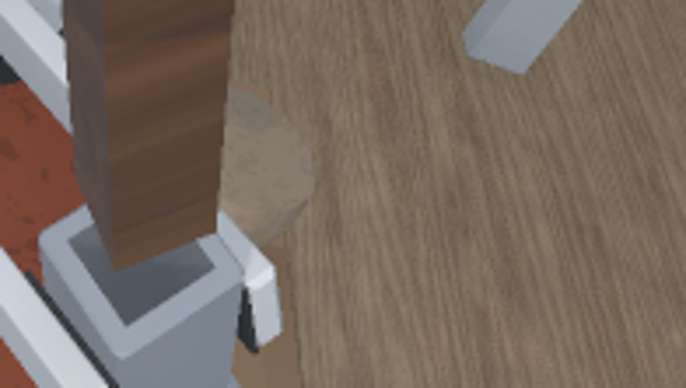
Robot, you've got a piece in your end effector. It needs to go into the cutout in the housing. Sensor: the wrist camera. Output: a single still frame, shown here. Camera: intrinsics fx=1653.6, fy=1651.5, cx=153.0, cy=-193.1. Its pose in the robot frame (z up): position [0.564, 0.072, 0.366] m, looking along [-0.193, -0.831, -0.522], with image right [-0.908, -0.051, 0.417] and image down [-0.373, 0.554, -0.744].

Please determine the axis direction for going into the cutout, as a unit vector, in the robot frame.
[-0.37, -0.32, -0.87]

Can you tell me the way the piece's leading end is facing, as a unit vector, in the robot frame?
[-0.38, -0.32, -0.87]

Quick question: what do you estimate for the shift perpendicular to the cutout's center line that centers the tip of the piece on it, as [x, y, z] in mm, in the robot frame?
[0.0, 1.9, -0.7]

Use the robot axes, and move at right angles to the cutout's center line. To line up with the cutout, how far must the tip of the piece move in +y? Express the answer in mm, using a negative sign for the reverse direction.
+1.9

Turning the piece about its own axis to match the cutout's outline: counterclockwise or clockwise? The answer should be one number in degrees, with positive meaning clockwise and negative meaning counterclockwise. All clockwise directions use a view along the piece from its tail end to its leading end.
-12

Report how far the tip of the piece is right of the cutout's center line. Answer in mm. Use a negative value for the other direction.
+0.3

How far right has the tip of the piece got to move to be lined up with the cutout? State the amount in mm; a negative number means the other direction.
-0.3

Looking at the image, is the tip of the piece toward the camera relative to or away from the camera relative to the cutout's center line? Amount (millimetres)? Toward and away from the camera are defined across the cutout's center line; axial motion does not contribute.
away, 2.0 mm

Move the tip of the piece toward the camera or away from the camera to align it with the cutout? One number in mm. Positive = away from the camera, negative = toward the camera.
-2.0

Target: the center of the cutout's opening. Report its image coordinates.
(141, 253)

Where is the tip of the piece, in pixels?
(145, 205)

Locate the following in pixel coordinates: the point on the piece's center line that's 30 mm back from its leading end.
(144, 49)

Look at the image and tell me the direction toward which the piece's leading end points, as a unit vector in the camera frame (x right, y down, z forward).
[0.00, 0.61, 0.79]

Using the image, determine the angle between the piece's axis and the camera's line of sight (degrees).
24 deg

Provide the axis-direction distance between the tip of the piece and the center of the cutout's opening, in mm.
6.7 mm

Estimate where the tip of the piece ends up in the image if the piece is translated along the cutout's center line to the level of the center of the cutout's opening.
(144, 234)
